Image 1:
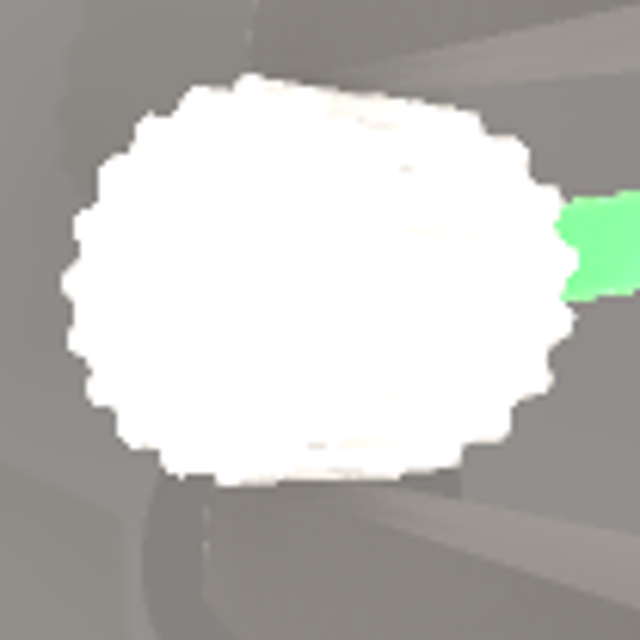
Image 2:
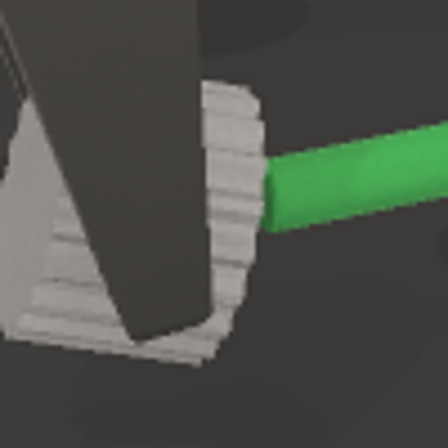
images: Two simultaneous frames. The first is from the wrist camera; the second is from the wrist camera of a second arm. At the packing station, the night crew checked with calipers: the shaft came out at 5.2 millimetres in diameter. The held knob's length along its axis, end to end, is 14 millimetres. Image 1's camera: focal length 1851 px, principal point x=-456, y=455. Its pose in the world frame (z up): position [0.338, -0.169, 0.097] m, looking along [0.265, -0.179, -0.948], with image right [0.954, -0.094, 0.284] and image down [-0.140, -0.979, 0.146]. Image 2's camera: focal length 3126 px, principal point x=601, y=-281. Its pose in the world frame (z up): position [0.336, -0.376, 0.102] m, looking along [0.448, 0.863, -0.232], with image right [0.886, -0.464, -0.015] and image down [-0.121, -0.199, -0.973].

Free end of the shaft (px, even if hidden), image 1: x=457, y=267
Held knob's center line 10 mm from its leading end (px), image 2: x=81, y=203
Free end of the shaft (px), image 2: x=261, y=197
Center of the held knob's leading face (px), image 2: x=220, y=224
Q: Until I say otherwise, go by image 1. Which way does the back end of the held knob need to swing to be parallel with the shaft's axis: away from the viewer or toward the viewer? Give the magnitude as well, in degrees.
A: 19° away
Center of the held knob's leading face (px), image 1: x=388, y=290
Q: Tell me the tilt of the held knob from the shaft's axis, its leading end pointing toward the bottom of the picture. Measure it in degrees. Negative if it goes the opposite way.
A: 7
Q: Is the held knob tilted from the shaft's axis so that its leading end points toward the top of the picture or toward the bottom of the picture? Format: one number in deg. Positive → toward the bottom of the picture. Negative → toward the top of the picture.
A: 7
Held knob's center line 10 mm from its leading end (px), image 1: x=271, y=284
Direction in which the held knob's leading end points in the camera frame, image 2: [0.91, 0.21, 0.36]
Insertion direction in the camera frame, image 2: [0.88, -0.12, 0.45]
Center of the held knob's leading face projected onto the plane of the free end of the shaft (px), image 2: x=266, y=215
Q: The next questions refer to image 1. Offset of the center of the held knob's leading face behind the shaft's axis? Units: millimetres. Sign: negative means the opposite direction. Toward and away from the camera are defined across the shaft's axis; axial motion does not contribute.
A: 1.2
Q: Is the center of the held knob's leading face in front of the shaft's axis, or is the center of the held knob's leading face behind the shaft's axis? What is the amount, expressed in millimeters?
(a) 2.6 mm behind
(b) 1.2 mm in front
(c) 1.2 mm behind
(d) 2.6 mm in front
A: c
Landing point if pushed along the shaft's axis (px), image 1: x=443, y=282
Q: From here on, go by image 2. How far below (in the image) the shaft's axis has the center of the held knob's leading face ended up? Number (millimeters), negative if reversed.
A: 1.3
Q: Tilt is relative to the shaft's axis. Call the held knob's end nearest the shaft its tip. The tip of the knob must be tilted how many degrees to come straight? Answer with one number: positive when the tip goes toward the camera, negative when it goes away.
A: -2°
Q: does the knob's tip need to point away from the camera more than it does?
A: yes
